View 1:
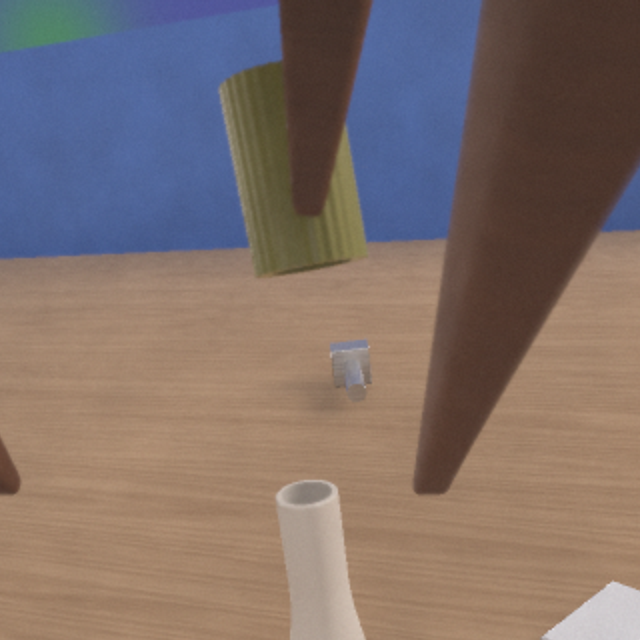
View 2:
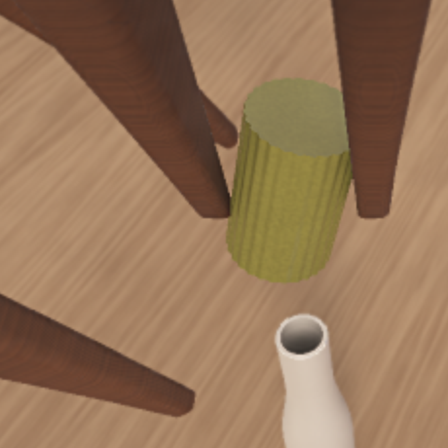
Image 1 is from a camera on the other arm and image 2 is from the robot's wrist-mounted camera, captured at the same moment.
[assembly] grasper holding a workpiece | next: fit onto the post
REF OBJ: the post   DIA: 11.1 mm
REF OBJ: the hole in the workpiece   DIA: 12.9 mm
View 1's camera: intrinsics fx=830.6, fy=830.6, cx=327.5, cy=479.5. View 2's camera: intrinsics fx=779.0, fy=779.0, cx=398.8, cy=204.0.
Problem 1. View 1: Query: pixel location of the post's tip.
(306, 492)
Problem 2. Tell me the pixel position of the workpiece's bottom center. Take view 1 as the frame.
(311, 267)
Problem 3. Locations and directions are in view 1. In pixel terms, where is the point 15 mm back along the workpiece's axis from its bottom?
(293, 168)
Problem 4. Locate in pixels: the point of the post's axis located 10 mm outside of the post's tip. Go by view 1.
(299, 440)
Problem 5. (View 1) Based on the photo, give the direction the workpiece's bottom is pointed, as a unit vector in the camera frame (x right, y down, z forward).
[0.18, 0.97, 0.19]
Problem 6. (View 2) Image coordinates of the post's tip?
(301, 335)
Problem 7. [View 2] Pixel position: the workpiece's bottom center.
(279, 242)
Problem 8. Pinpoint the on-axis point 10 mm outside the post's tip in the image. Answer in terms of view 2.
(297, 309)
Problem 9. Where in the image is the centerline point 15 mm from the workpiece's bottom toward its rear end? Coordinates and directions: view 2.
(292, 178)
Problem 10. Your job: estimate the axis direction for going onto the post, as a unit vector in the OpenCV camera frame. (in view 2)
[0.00, 0.66, 0.75]
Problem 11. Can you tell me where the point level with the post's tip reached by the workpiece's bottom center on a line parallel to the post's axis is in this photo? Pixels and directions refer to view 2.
(301, 359)
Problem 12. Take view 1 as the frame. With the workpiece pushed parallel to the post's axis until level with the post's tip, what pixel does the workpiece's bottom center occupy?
(338, 488)
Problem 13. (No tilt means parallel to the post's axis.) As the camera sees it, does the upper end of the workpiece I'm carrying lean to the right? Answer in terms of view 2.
Yes
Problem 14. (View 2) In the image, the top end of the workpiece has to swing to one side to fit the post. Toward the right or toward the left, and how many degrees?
Toward the left, 15°
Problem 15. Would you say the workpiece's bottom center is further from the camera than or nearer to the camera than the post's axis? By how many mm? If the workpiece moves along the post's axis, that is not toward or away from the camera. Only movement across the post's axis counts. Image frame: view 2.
5.6 mm nearer
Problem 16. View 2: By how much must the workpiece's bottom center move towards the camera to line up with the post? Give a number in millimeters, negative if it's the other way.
-5.6
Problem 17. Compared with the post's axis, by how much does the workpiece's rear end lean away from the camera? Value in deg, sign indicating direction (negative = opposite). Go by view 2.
1
